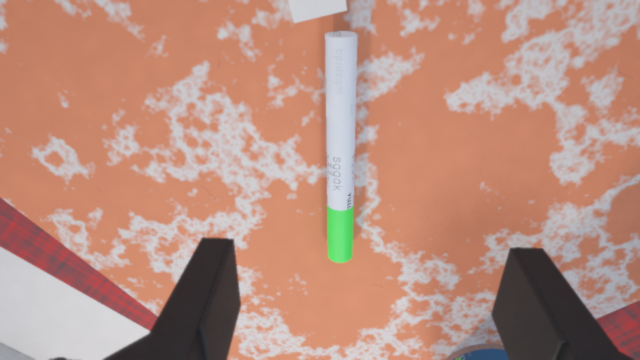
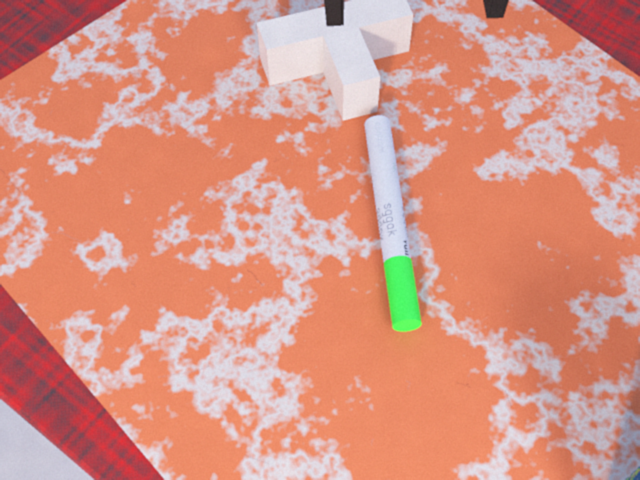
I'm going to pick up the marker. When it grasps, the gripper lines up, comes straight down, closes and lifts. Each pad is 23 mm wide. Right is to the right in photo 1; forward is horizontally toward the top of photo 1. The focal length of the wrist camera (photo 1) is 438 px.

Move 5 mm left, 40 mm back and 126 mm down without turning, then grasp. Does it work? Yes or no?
No

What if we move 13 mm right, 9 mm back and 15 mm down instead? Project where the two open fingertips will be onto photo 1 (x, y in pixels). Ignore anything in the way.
(294, 262) and (523, 269)

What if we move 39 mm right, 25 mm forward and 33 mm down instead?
(383, 138) and (616, 144)

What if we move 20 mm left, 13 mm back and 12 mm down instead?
(184, 276) and (410, 283)

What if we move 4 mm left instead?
(223, 272) and (484, 281)

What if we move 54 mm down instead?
(267, 174) and (452, 179)

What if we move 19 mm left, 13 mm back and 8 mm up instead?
(166, 329) and (425, 339)

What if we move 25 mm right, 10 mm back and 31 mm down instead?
(334, 235) and (541, 241)
